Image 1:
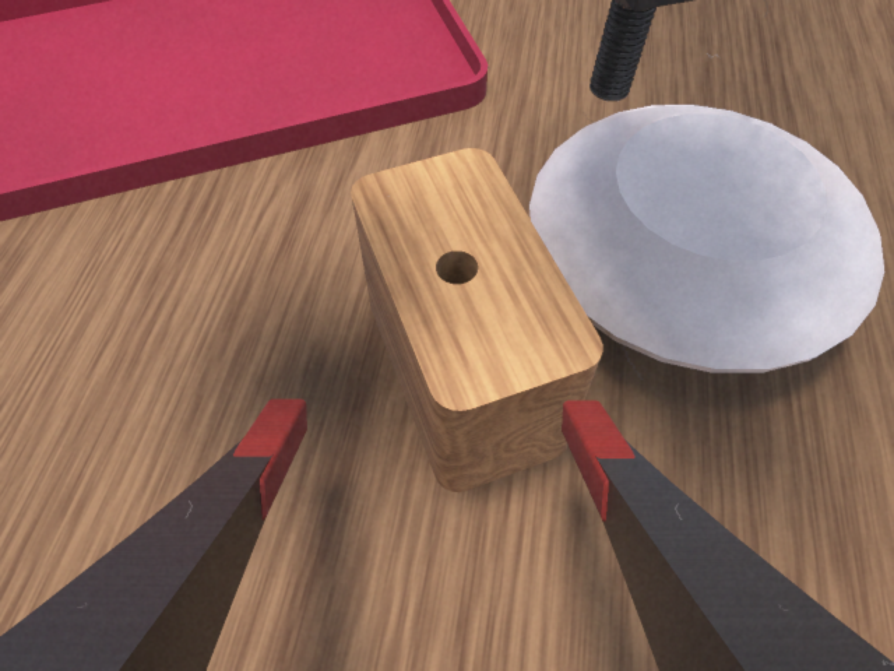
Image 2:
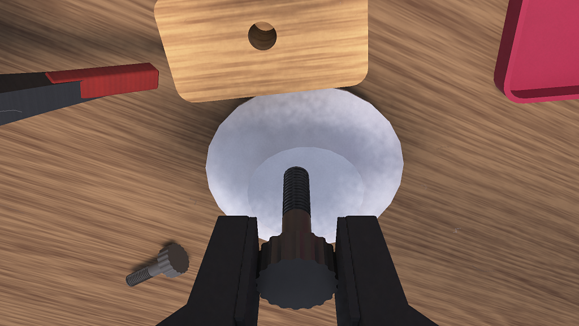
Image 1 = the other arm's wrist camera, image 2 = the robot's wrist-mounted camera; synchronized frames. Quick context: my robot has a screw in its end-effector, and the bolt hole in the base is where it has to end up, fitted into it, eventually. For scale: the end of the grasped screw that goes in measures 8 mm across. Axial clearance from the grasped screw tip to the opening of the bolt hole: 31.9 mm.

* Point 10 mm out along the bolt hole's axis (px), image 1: [457, 237]
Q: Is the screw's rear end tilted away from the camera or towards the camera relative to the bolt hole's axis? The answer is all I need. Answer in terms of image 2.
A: Away
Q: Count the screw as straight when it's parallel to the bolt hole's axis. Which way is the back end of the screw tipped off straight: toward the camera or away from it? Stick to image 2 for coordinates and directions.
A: The back end is tipped away from the camera.
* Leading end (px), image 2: [296, 175]
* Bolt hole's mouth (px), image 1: [456, 267]
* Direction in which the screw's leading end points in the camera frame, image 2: [0.01, -0.60, 0.80]
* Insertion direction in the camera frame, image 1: [0.01, 0.55, 0.84]
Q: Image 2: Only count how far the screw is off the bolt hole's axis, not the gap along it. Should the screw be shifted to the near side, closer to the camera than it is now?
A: Yes
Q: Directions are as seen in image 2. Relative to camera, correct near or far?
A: Near
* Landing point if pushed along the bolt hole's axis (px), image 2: [294, 125]
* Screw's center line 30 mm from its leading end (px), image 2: [296, 252]
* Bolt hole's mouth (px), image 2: [262, 36]
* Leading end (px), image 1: [608, 89]
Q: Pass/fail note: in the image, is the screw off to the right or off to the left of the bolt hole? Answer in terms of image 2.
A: Off to the right
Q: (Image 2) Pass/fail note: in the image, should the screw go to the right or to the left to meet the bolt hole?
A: To the left
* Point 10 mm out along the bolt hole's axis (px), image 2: [260, 46]
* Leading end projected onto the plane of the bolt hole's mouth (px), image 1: [581, 204]
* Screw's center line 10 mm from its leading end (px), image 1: [622, 43]
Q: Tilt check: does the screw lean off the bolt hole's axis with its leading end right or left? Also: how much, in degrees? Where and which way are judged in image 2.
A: Right, 1 degree
